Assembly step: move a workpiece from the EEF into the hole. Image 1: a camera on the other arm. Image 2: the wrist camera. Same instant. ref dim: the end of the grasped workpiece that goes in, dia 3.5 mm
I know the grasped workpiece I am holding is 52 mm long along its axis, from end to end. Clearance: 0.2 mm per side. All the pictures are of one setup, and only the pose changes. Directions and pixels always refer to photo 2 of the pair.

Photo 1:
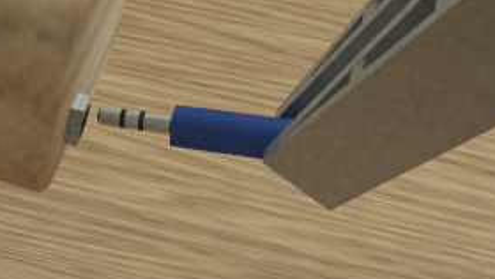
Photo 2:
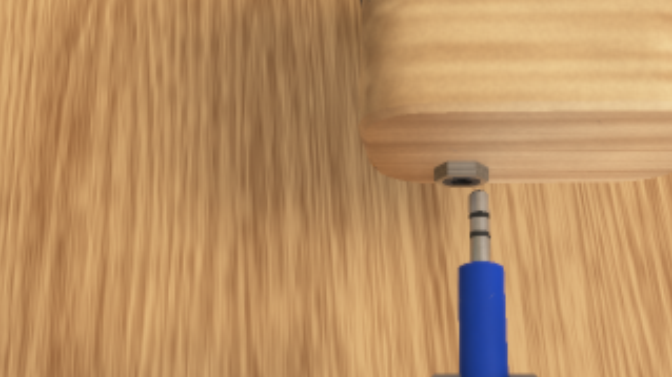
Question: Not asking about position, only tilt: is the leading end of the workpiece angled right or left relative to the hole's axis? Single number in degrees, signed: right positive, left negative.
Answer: 0

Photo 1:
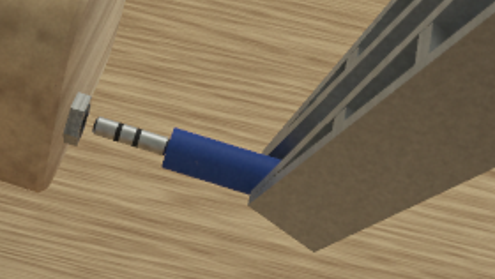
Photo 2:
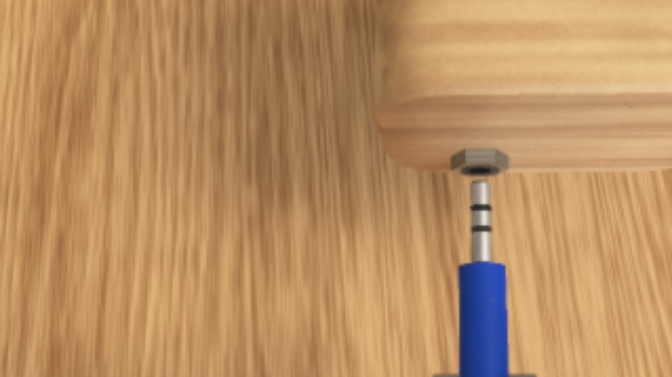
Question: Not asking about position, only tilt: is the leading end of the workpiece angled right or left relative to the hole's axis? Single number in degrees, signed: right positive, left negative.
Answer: 0
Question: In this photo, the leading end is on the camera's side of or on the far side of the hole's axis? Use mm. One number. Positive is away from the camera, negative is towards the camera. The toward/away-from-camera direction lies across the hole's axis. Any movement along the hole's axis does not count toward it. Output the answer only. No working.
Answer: 0

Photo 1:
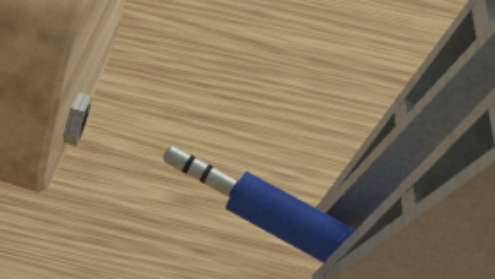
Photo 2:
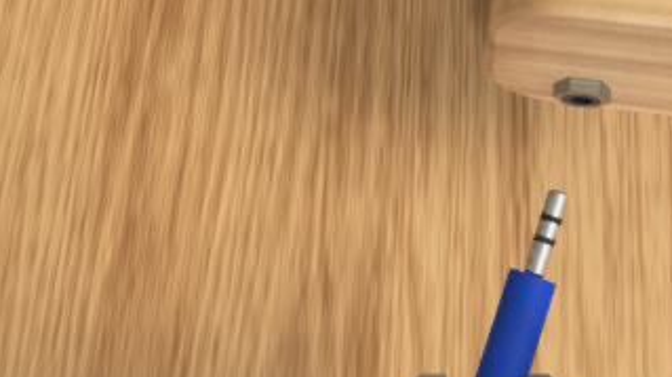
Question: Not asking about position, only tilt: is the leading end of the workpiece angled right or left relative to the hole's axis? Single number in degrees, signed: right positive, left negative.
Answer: 12
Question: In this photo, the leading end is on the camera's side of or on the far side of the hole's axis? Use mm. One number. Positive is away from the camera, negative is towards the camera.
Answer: -1

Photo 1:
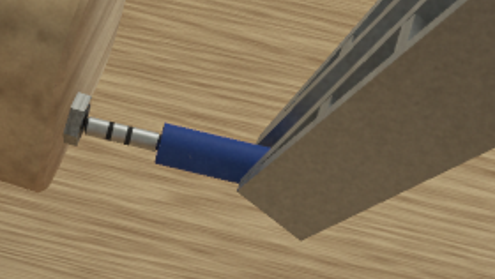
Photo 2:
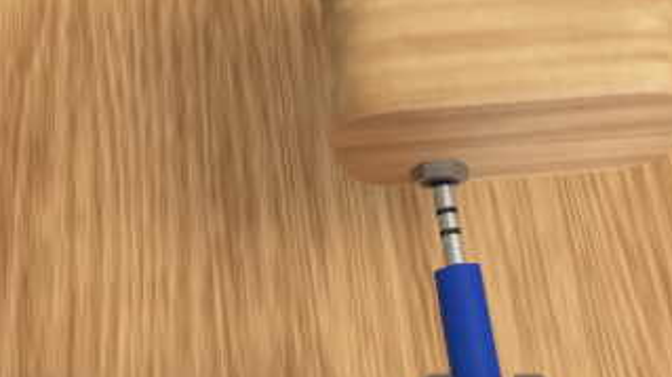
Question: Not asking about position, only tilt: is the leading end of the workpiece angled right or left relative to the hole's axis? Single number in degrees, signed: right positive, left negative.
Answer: -6
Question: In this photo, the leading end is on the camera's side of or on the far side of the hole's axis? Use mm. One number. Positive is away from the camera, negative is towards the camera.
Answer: 1

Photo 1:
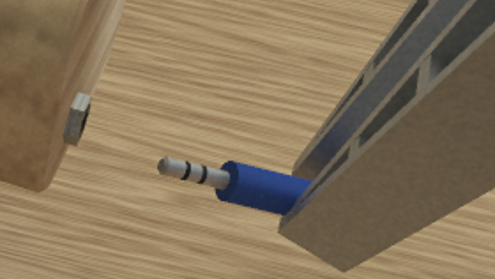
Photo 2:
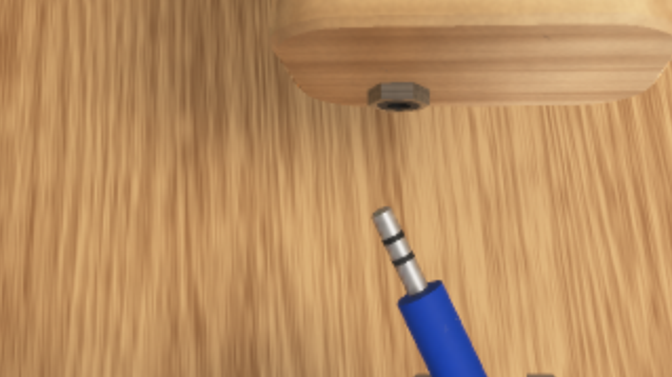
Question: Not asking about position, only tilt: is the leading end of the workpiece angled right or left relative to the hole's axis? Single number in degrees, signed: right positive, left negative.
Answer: -26
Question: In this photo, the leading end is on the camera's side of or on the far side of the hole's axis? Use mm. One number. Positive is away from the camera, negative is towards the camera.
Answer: 2
